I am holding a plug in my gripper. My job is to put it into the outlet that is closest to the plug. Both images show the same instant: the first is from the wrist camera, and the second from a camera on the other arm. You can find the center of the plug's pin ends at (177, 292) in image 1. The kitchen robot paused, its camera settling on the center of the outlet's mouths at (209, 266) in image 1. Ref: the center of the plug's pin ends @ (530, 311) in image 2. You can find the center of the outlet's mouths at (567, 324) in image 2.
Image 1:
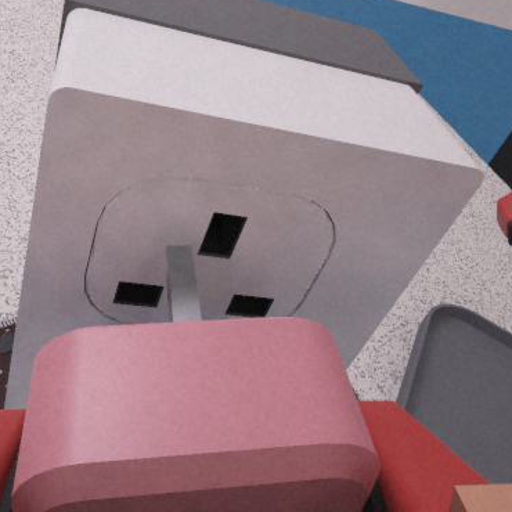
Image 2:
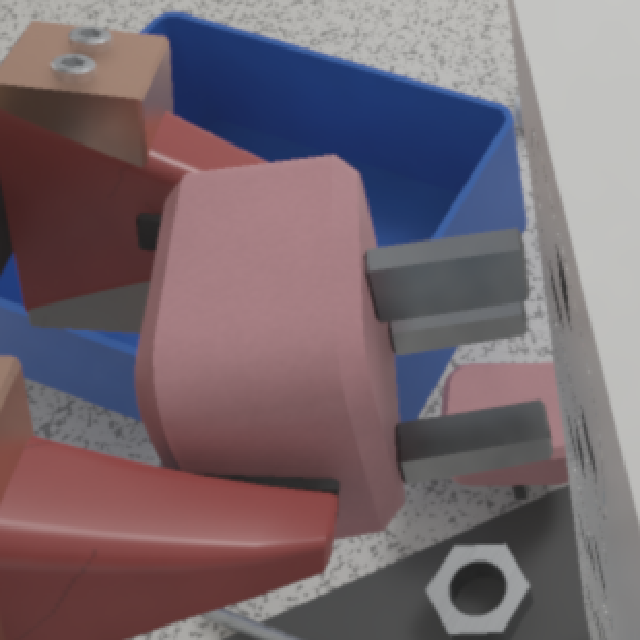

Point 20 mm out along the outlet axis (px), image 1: (224, 362)
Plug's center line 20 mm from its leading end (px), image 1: (186, 393)
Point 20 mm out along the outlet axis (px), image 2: (396, 357)
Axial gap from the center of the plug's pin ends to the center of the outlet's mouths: 0.0038 m
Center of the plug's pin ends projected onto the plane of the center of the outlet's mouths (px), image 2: (561, 305)
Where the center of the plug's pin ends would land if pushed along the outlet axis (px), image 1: (175, 276)
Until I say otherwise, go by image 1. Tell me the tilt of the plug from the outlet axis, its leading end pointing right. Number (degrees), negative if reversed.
-0.3
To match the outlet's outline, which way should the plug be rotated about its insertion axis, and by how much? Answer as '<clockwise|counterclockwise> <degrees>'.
clockwise 13.0
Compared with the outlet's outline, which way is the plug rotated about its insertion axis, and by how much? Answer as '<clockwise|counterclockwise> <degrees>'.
counterclockwise 13.0
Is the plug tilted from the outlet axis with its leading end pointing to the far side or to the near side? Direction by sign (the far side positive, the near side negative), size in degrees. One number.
2.4
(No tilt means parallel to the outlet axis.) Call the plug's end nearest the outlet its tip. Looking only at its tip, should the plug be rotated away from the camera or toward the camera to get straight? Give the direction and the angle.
Toward the camera, 2.4°
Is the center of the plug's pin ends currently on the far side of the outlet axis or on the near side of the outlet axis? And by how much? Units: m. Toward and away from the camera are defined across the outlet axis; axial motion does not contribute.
Far side, 0.0015 m
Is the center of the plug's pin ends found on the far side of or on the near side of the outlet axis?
Far side
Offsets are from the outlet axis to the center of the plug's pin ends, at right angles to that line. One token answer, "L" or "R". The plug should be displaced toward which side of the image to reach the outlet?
R
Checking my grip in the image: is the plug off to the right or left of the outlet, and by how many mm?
Left, 6.3 mm
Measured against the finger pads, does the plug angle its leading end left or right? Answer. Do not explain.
Left
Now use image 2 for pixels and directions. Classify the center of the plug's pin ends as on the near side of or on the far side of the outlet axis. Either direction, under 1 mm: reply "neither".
Far side
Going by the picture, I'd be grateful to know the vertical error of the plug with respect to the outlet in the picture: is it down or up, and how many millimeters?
Up, 2.5 mm
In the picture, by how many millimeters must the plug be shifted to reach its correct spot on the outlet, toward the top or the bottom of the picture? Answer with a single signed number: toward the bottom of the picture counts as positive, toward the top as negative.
+2.5 mm
